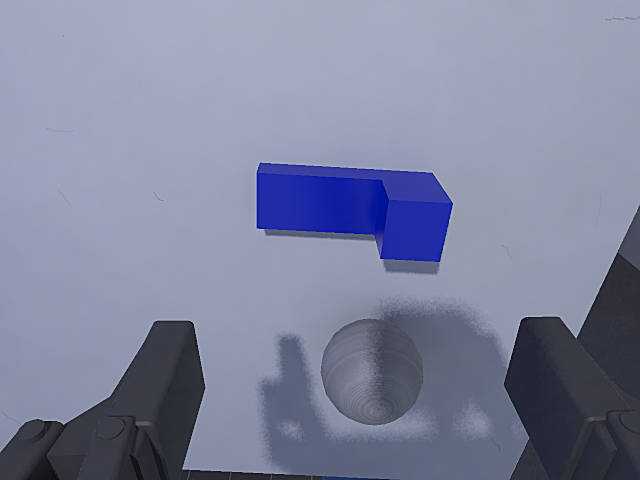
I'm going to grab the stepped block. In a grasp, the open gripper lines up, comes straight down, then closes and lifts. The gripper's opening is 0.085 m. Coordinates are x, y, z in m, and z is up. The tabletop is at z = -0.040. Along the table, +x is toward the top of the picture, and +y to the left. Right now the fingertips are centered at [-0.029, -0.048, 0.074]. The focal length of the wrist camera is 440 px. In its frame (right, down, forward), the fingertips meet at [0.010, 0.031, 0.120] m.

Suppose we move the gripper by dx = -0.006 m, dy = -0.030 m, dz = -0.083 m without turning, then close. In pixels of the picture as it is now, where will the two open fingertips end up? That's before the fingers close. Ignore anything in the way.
[312, 234] and [502, 232]

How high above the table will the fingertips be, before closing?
0.030 m

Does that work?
Yes.
